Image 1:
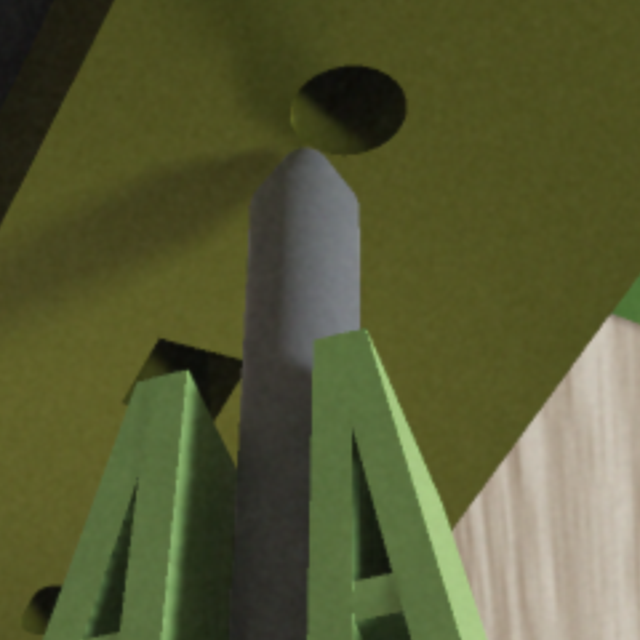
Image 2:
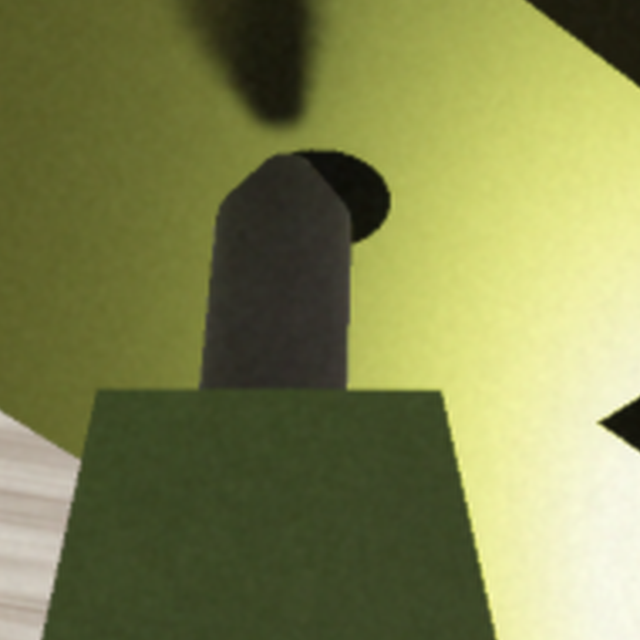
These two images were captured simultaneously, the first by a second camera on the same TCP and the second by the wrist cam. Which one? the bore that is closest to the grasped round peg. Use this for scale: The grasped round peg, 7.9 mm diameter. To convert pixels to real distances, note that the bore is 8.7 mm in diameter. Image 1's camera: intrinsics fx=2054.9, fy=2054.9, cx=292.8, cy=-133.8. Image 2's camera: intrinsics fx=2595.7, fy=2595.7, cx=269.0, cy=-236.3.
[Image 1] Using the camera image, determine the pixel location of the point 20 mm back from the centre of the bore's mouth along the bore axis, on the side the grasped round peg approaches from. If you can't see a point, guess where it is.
(379,308)
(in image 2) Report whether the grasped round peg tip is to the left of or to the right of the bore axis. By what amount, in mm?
2.0 mm left
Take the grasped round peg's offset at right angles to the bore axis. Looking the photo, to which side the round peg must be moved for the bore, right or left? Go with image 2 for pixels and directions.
Right
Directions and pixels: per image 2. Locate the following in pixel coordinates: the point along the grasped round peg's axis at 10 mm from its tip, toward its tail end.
(279,289)
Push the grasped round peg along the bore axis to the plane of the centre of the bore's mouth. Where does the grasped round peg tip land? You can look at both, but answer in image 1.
(302,145)
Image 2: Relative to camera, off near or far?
Near
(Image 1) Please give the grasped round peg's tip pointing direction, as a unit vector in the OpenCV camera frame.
[0.02, -0.58, 0.81]
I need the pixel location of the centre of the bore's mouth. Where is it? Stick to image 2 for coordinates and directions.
(319,200)
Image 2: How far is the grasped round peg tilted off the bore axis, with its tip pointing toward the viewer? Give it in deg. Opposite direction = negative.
-6
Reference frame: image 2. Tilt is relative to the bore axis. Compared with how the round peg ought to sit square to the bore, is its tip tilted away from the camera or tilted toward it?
Away from the camera
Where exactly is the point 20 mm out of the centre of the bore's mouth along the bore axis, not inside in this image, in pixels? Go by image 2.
(309,467)
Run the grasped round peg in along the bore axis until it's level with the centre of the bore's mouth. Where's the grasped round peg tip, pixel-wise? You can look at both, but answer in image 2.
(288,149)
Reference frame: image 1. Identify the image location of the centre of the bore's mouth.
(348,111)
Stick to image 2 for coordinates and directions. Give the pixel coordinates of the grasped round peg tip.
(286,174)
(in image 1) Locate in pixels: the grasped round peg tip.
(305,164)
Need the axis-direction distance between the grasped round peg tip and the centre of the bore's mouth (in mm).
2.0
